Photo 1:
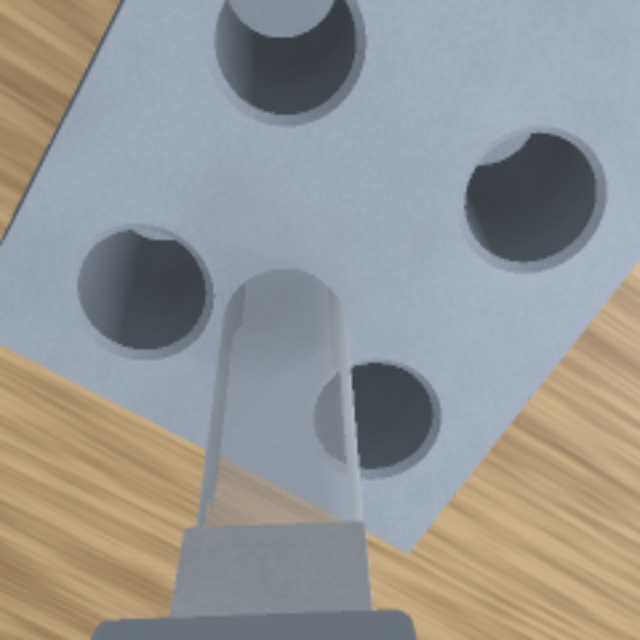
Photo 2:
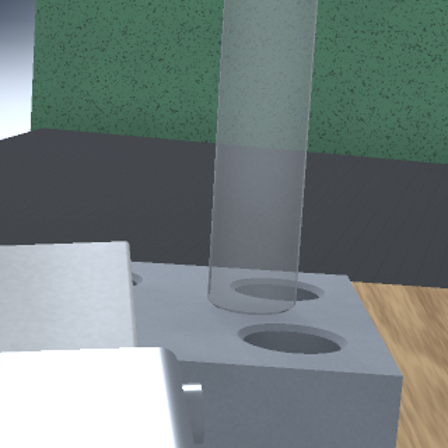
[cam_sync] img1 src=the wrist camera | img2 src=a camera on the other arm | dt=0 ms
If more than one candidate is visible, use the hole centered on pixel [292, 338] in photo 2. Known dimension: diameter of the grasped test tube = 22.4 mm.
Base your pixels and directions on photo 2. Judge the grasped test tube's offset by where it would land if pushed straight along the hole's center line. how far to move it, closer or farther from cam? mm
closer, 24.0 mm
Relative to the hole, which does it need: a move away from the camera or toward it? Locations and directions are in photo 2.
toward
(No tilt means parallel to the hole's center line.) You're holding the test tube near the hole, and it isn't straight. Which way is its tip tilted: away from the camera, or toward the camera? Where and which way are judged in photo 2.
away
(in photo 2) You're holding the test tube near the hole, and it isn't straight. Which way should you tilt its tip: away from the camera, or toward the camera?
toward
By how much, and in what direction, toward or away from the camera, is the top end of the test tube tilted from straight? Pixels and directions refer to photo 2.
2.2° toward the camera
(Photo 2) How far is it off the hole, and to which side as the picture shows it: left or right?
10.6 mm to the left
